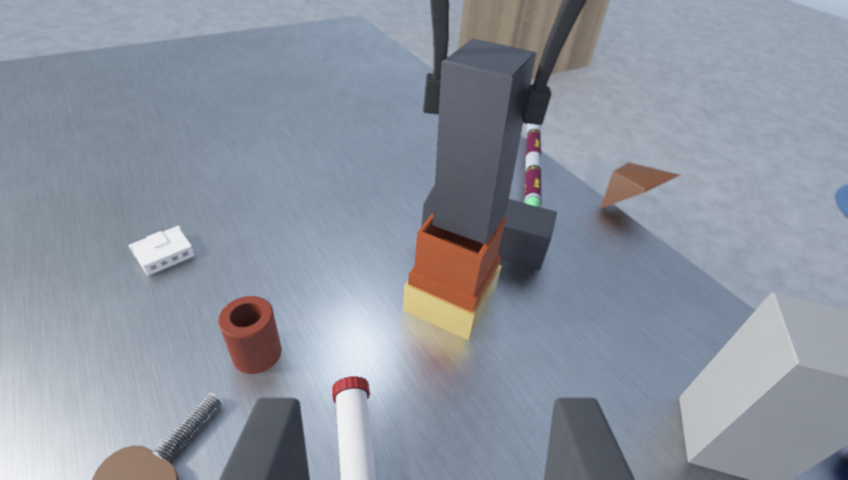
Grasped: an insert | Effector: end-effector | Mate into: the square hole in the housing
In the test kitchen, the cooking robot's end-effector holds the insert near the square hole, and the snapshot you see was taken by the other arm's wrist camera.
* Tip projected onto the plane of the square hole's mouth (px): (469, 224)
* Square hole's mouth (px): (463, 224)
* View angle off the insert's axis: 51°

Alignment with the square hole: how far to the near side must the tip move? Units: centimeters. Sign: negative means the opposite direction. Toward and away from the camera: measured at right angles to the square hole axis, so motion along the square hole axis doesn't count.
0.06
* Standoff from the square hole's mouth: 0.37 cm

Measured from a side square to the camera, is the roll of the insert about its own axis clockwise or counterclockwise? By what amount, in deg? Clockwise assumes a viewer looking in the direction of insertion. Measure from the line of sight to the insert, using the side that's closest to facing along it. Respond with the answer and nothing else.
19° clockwise
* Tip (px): (470, 219)
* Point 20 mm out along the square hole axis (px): (468, 192)

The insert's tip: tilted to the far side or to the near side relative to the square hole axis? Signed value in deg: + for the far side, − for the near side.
-1
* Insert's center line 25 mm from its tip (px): (475, 177)

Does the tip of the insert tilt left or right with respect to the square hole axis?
Right

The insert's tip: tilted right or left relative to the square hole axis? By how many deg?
2° right

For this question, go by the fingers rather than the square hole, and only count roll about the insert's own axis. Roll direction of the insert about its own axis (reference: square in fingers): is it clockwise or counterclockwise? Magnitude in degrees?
26° clockwise
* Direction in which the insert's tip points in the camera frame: [-0.04, 0.74, 0.67]
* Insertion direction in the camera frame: [-0.08, 0.72, 0.69]
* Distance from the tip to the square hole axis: 0.31 cm
